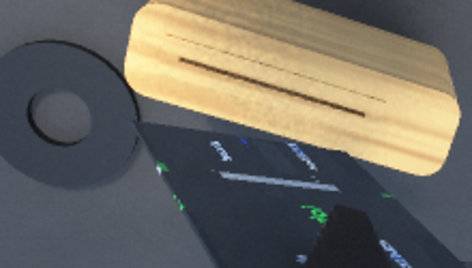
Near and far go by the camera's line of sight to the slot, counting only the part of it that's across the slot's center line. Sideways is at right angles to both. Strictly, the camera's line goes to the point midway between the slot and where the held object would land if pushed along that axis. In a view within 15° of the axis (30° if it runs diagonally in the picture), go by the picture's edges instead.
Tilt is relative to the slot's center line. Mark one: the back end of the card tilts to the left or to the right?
right
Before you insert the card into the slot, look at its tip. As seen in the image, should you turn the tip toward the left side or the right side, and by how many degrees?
The right side, 23 degrees
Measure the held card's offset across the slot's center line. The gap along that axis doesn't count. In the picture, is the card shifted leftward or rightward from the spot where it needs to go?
It's shifted leftward.
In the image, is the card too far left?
Yes
